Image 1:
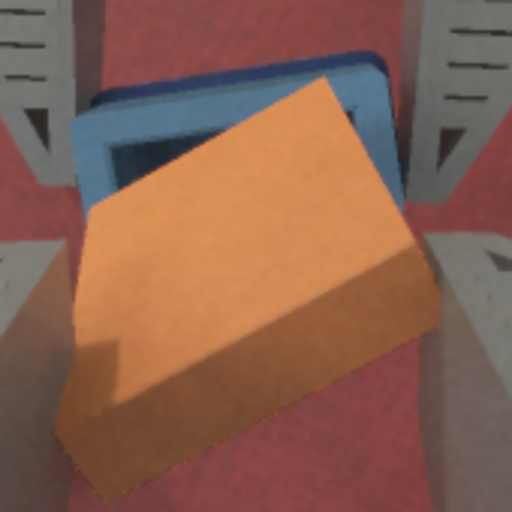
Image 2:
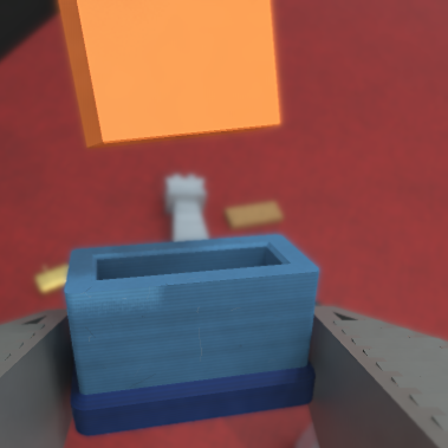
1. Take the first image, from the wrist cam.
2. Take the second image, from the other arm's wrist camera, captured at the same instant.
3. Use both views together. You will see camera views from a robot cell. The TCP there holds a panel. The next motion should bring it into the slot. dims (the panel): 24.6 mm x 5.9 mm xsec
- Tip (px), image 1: (221, 168)
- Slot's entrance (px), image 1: (236, 166)
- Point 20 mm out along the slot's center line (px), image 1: (222, 198)
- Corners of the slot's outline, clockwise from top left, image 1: (108, 148), (354, 111), (364, 184), (121, 220)
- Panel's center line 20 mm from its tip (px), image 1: (235, 257)
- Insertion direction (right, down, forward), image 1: [0.05, -0.13, 0.99]
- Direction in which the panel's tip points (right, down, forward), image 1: [-0.08, -0.32, 0.94]
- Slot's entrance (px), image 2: (188, 259)
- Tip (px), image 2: (189, 136)
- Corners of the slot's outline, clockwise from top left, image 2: (96, 256), (266, 242), (285, 262), (95, 278)
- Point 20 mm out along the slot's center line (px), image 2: (186, 113)
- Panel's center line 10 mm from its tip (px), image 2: (177, 48)
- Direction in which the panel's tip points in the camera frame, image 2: [0.14, 0.96, 0.26]
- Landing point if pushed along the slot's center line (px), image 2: (191, 265)
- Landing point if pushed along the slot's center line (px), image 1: (233, 144)
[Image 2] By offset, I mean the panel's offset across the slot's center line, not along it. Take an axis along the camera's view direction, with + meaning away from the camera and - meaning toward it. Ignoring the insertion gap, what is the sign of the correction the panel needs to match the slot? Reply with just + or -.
+
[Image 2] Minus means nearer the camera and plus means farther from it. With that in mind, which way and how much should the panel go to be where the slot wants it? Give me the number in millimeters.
+2.4 mm
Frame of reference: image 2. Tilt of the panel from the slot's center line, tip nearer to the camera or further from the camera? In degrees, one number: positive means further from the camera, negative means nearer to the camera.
-11
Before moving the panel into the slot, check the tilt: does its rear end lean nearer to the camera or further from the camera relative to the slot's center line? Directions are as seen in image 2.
Further
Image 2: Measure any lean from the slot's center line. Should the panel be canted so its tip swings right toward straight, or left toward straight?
Left
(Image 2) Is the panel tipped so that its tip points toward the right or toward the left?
Its tip points toward the right.
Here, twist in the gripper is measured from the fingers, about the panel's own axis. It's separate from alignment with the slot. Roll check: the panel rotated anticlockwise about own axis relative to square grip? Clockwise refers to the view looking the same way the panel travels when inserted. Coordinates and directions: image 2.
Yes
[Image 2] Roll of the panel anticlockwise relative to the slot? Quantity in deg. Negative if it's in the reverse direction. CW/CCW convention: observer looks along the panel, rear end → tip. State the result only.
21
